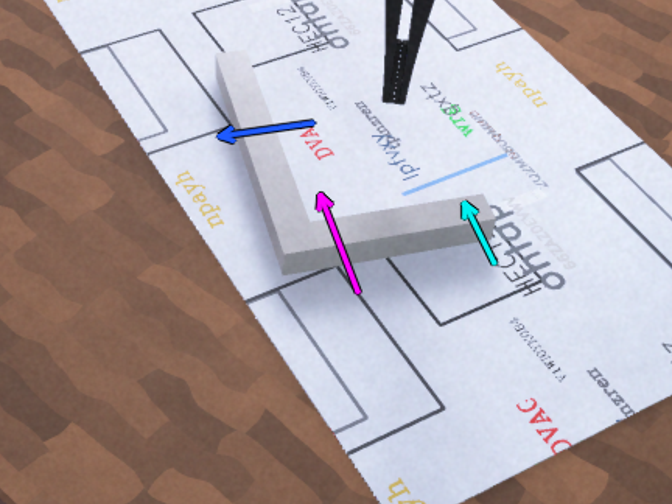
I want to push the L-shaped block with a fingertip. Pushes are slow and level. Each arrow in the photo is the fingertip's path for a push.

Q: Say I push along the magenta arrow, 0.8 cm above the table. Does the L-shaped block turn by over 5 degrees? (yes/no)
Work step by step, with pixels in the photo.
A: The push goes from (358, 292) to (320, 195).
In the photo, it goes mostly up.
The center of mass is at (313, 181).
The push's line passes through the center of mass.
Pushing up, through the center of mass, slides it with almost no turn.
Answer: no
